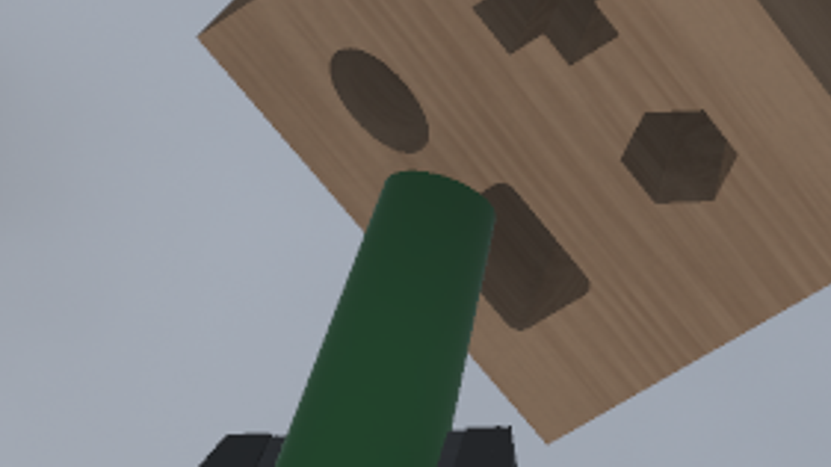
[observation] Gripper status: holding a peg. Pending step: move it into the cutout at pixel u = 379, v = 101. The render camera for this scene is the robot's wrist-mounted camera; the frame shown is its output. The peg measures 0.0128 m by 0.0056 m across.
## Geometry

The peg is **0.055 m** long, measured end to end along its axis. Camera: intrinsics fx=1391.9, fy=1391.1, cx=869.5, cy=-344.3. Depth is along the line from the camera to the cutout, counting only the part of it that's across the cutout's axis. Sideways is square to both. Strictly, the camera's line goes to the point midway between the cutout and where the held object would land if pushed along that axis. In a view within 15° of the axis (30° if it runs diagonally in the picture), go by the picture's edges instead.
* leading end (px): (440, 199)
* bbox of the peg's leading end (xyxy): [384, 169, 496, 230]
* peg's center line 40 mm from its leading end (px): (372, 432)
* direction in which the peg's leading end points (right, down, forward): [-0.16, -0.09, 0.98]
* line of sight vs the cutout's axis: 37°
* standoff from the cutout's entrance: 1.1 mm
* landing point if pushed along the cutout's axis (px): (444, 193)
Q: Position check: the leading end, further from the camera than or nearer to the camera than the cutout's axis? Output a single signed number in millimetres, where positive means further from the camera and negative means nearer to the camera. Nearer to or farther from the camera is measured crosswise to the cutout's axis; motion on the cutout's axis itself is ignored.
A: 6.6
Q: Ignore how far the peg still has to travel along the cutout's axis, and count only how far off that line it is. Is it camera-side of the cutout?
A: No.
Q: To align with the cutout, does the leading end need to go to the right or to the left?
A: left
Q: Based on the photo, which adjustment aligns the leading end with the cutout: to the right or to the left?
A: left
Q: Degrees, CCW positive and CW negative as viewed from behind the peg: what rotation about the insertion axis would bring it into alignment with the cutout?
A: -29°
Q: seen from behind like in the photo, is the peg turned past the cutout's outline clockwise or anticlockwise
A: anticlockwise
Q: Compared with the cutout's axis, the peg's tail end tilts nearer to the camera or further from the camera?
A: nearer
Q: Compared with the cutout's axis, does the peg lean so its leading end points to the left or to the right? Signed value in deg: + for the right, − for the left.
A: -5
